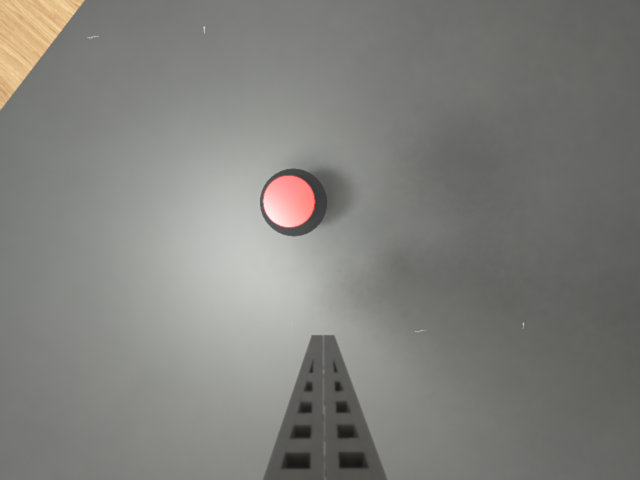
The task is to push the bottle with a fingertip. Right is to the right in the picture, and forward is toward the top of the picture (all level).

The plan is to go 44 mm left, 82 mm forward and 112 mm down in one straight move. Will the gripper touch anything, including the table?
Yes.
